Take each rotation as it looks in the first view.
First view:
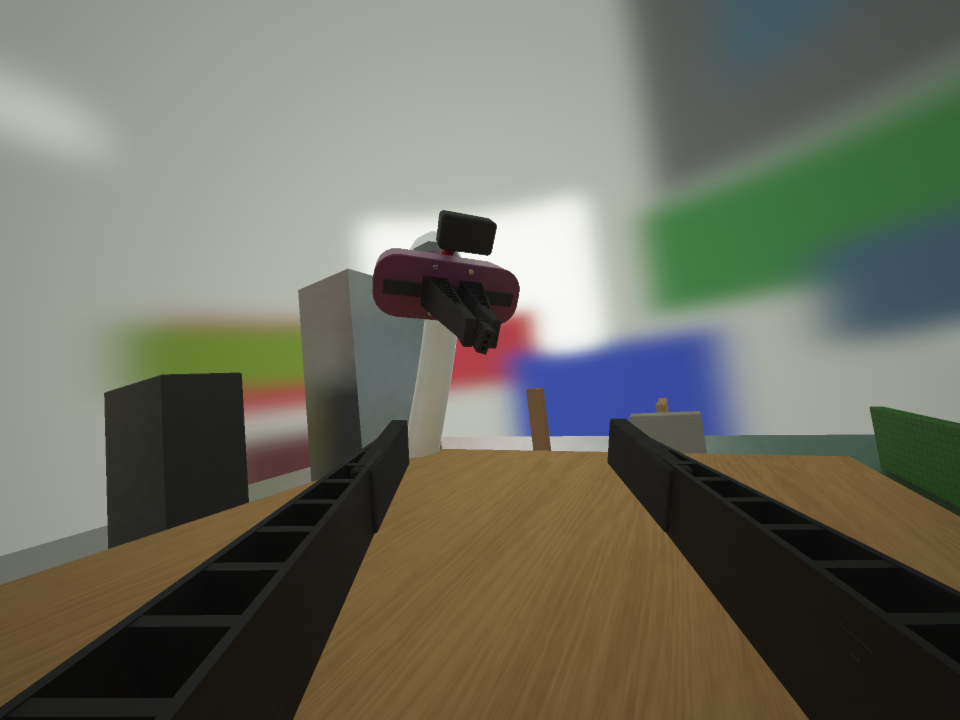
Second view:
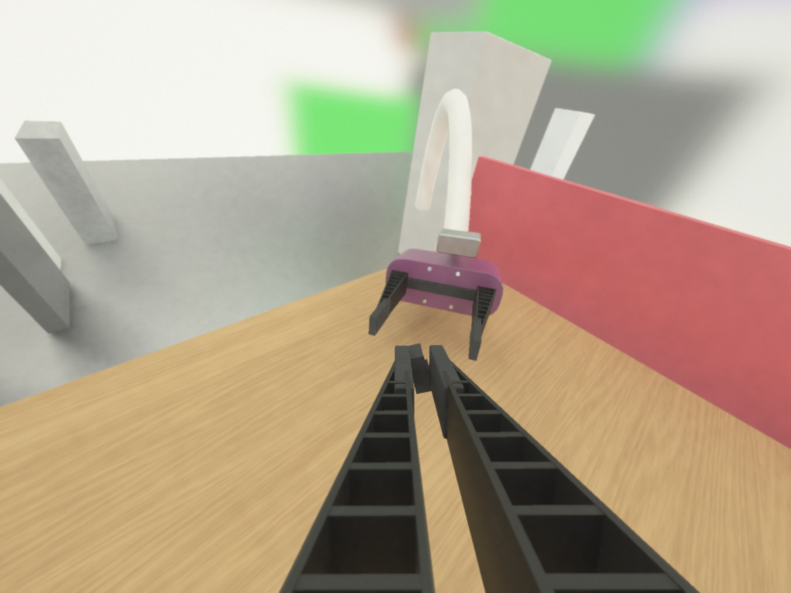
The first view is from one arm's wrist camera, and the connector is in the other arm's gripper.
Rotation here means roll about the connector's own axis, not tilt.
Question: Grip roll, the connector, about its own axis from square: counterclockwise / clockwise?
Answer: Clockwise
